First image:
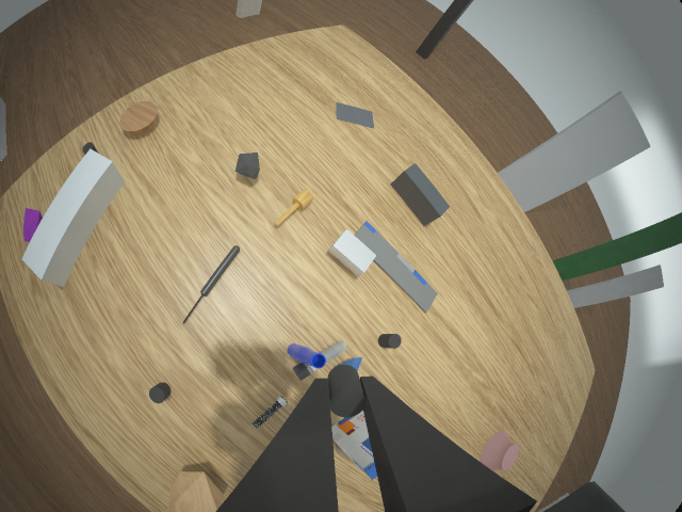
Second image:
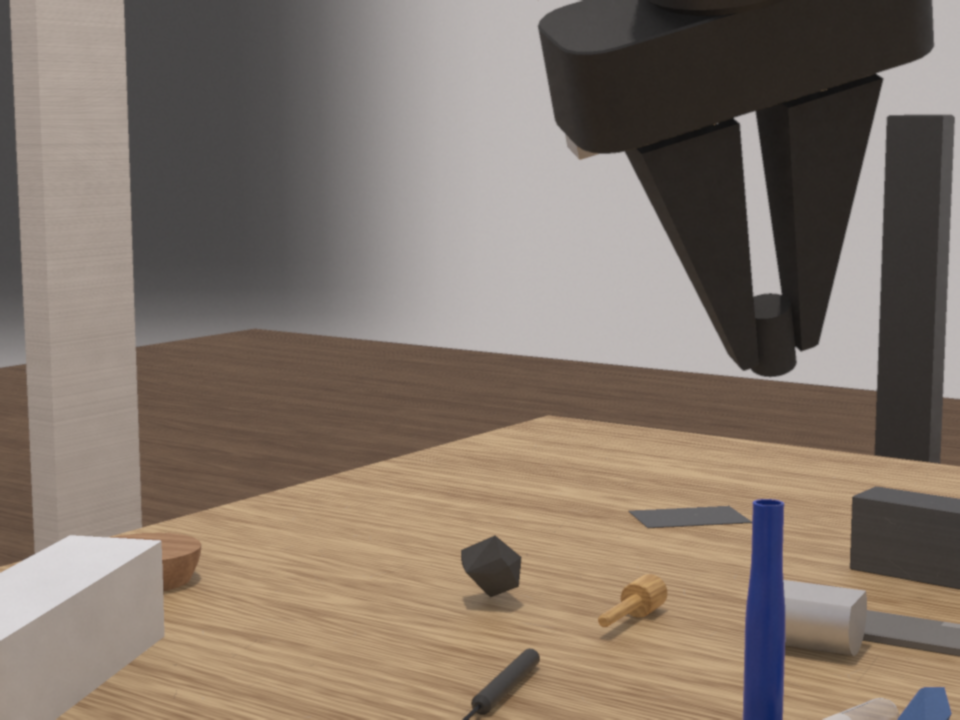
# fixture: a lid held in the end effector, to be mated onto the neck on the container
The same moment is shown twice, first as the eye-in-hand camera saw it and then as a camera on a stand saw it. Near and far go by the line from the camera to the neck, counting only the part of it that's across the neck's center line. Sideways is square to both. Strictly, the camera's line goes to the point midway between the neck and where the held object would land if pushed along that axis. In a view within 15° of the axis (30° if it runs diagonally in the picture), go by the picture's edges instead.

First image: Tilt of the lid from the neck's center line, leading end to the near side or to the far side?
Far side
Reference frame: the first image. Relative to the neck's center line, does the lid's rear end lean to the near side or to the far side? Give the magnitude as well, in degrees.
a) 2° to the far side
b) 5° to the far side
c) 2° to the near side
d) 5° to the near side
d
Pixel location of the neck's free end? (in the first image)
(318, 360)
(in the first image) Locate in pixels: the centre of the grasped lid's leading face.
(343, 377)
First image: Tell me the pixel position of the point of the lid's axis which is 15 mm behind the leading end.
(346, 393)
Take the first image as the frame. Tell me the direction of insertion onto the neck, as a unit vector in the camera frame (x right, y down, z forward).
[-0.31, 0.26, 0.91]
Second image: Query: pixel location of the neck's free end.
(768, 502)
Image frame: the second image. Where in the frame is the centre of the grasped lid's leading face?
(773, 364)
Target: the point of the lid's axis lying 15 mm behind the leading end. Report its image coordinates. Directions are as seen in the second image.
(768, 326)
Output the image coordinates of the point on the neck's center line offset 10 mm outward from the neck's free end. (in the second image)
(769, 473)
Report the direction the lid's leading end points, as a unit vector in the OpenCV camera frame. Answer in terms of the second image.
[0.19, 0.83, 0.53]
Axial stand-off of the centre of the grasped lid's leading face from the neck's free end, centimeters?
4.7 cm
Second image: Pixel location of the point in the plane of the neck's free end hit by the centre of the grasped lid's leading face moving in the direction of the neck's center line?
(769, 504)
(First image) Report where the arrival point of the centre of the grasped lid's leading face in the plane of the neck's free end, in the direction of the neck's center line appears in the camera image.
(317, 365)
